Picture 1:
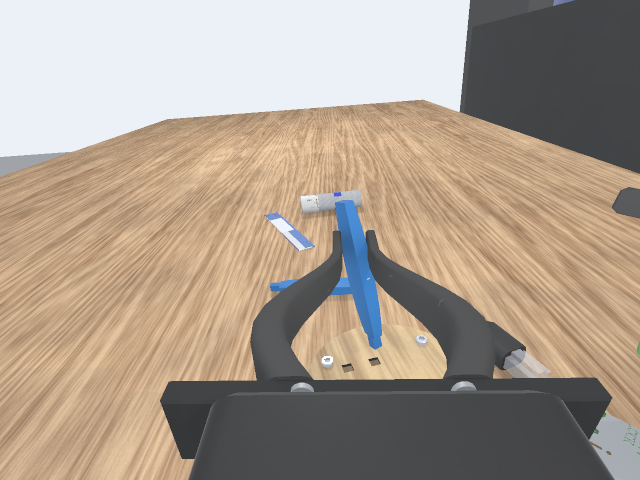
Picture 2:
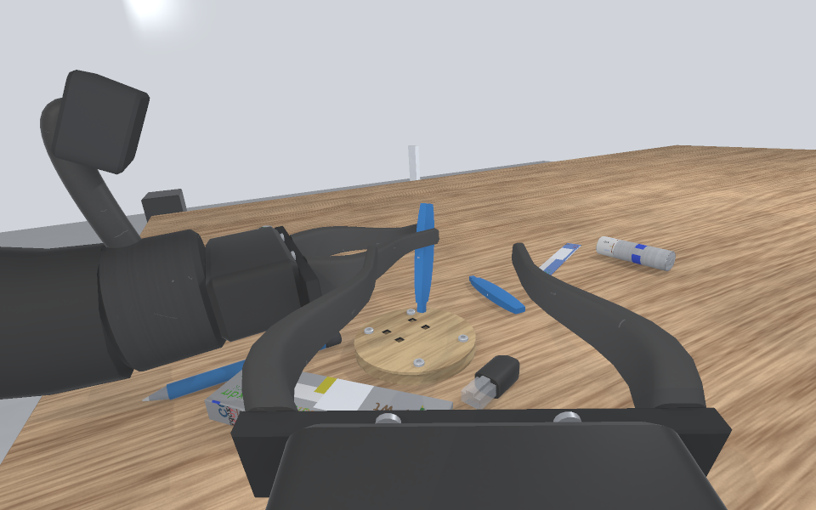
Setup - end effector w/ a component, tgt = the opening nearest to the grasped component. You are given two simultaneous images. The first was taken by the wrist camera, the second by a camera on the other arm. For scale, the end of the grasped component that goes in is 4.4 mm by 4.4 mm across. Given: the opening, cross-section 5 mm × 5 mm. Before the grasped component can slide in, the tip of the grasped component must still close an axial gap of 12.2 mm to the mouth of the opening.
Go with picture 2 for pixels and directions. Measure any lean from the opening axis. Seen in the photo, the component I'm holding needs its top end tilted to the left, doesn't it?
Yes
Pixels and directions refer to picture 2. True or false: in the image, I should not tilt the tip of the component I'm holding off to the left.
True
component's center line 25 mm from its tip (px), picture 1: [365, 299]
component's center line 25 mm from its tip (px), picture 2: [423, 274]
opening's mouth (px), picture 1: [374, 361]
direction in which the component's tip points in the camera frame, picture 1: [0.23, 0.94, 0.24]
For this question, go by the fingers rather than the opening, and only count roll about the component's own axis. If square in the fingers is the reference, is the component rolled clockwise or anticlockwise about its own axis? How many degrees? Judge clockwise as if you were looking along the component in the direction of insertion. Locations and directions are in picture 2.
Can't tell exactly from this view: probably between 1° clockwise and 34° anticlockwise. A closer look or another angle would help.
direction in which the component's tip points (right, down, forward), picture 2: [-0.04, 0.99, 0.10]
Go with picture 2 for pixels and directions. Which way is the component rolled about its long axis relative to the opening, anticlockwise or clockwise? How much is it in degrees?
Can't tell exactly from this view: somewhere between 2° clockwise and 34° anticlockwise. I'd look again from closer, or from another side.
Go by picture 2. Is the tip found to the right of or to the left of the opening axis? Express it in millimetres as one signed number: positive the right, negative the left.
-2.2
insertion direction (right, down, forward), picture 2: [0.06, 0.94, 0.33]
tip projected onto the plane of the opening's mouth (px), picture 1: [376, 365]
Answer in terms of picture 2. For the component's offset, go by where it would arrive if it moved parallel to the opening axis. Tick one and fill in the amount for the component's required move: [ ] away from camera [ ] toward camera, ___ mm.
Away from camera, 1.6 mm
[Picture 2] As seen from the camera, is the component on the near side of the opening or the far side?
near
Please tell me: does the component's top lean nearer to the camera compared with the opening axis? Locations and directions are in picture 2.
no
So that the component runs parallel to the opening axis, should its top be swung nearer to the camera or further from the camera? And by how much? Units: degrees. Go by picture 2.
nearer, 13°
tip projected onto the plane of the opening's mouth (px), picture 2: [422, 328]
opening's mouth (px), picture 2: [425, 327]
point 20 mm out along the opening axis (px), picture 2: [424, 300]
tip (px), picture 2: [421, 312]
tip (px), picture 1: [376, 346]
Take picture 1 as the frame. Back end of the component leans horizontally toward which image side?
Left
